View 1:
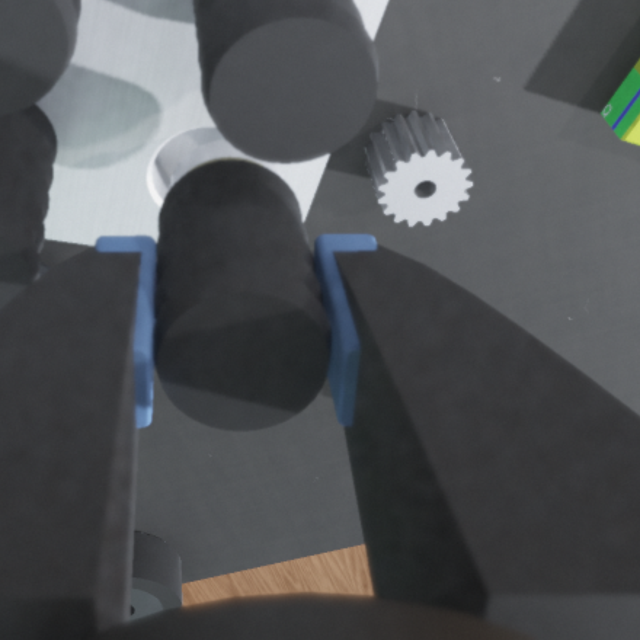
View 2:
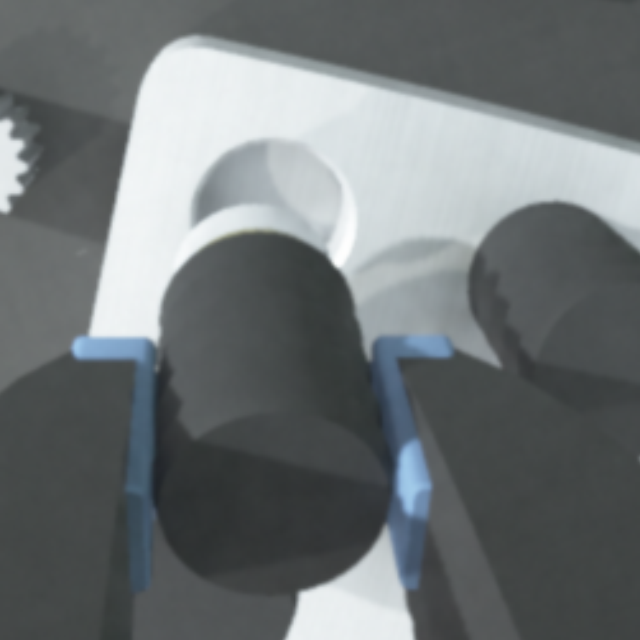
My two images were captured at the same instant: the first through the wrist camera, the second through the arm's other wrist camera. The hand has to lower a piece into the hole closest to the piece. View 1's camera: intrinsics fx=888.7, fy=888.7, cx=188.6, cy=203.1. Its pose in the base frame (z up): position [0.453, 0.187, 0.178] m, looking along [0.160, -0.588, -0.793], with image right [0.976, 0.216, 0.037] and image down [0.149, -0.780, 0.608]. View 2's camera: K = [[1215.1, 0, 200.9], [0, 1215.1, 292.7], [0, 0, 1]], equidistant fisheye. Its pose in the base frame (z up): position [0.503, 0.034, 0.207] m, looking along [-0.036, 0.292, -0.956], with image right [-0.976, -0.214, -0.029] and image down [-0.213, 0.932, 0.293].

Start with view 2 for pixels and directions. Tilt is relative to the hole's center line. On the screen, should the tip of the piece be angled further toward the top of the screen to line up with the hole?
No
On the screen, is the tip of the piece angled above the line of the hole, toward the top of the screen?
Yes
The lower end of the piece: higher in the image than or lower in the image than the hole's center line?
lower
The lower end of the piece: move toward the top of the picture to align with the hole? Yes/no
yes
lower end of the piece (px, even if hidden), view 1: [226, 191]
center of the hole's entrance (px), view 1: [207, 176]
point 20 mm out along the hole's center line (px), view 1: [212, 234]
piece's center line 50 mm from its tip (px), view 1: [240, 334]
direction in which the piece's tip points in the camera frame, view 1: [0.00, -0.46, 0.89]
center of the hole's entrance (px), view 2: [272, 219]
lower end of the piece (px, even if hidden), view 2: [253, 274]
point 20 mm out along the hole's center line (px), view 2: [276, 251]
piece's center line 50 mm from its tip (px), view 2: [271, 469]
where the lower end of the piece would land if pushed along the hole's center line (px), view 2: [252, 252]
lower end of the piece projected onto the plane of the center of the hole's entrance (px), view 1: [222, 155]
